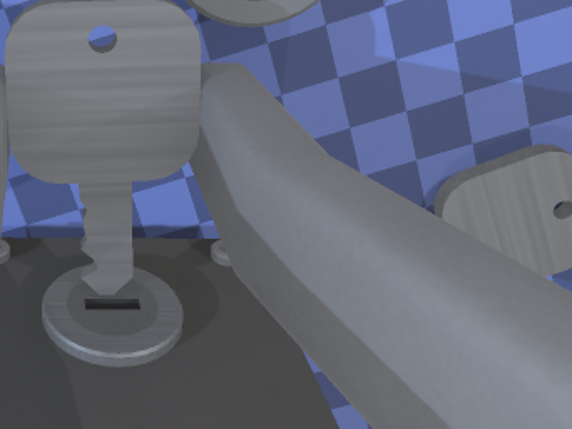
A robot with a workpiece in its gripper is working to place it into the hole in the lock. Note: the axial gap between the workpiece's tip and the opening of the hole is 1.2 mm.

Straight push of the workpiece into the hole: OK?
No. Tilt the workpiece's tail end 3° right, pivoting on its leading end. Move the workpiece 1.0 mm right and 1.7 mm toward the camera. Then push it straight in.

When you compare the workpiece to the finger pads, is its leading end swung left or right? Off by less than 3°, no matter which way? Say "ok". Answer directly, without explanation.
ok

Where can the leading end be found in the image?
(106, 290)

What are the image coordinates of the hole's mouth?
(112, 304)

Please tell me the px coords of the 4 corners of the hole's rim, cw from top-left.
(84, 298), (138, 298), (140, 309), (85, 309)

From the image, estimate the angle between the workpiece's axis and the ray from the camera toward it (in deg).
54

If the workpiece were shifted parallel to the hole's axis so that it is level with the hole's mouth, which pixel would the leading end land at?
(106, 296)
